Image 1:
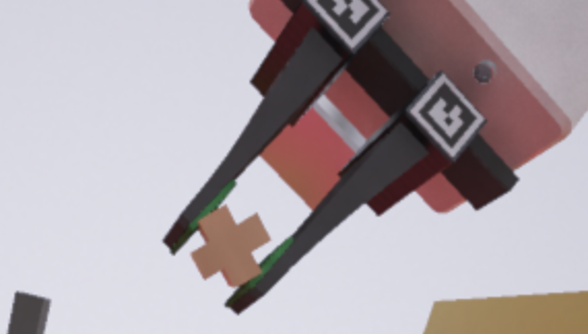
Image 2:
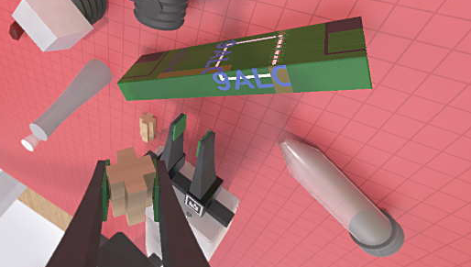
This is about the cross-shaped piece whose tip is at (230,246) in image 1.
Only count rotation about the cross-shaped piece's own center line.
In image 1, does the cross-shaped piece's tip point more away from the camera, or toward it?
toward
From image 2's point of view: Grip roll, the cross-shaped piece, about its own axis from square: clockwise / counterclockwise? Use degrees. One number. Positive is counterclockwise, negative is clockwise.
17
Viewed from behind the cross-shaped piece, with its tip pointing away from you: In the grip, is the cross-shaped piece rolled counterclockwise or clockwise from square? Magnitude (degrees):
counterclockwise, 17°
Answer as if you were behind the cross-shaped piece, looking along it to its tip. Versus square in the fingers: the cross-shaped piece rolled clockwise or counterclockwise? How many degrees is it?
counterclockwise, 17°
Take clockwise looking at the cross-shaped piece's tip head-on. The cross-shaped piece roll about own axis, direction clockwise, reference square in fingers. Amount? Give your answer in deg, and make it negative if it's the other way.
17
